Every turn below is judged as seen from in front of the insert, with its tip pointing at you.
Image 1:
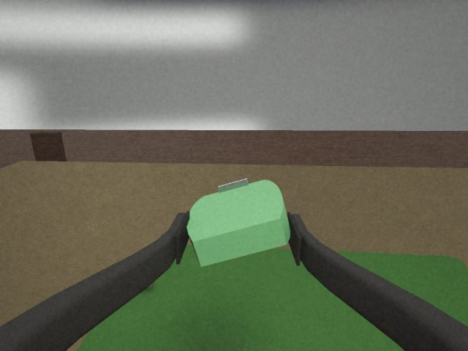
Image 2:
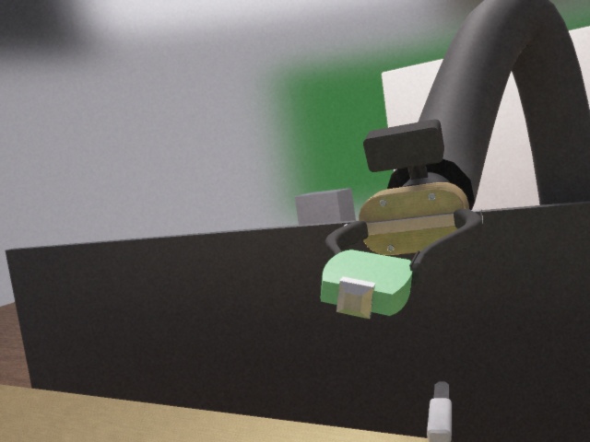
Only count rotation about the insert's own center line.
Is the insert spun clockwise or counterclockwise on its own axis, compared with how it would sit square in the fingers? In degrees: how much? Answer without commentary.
Clockwise, 16°
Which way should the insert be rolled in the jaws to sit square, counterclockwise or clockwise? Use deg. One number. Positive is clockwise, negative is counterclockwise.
-16
